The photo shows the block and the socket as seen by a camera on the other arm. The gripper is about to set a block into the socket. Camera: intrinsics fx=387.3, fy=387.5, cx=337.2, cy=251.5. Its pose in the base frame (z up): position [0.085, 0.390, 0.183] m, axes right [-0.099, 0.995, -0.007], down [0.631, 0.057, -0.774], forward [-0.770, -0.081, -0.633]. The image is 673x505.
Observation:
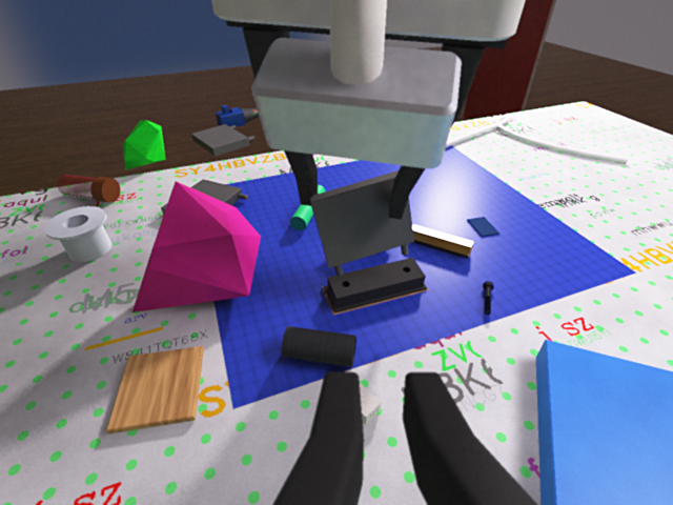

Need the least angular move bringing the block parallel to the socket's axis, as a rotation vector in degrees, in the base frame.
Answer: [-14, 10, 1]
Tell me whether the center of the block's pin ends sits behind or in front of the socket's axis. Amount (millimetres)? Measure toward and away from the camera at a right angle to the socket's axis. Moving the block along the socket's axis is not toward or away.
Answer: in front, 3.6 mm
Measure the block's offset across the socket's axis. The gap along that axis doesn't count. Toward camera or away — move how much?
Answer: 3.6 mm away from the camera.
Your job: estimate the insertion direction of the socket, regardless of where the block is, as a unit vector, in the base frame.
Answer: [-0.07, -0.03, -1.00]
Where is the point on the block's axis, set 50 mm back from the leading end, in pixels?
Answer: (357, 189)
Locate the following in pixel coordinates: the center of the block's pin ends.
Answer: (372, 264)
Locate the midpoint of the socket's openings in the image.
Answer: (376, 276)
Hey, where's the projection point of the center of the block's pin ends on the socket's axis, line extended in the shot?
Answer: (378, 260)
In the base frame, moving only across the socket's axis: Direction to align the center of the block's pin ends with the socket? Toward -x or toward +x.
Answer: -x
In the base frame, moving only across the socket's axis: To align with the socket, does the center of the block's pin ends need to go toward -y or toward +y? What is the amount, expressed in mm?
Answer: +y, 3.7 mm
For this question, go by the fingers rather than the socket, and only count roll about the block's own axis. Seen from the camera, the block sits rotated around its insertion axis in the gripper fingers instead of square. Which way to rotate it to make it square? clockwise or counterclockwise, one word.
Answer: clockwise
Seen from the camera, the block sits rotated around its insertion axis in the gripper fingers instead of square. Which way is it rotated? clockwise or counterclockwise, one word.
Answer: counterclockwise
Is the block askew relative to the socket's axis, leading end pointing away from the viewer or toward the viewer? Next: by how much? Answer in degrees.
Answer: toward, 10 deg
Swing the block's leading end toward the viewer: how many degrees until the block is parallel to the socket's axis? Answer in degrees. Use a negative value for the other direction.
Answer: -10
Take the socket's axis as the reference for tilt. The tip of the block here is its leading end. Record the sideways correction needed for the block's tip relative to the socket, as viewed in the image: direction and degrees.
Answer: Left, 15°
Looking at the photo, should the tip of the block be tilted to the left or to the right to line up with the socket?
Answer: To the left.
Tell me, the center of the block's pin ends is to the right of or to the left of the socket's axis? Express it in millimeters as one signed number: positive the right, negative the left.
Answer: -3.5
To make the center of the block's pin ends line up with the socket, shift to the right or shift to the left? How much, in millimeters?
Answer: right, 3.5 mm
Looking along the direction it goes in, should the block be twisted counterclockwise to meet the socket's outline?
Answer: Yes.
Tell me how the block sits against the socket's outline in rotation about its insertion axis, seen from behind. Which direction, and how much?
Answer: Clockwise, 4 degrees
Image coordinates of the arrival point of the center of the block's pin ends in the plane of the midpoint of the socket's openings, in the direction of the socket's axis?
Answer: (370, 280)
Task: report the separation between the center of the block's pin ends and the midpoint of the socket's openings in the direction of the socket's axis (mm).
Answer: 14.3 mm
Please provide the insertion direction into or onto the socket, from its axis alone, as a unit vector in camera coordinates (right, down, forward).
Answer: [-0.02, 0.72, 0.69]
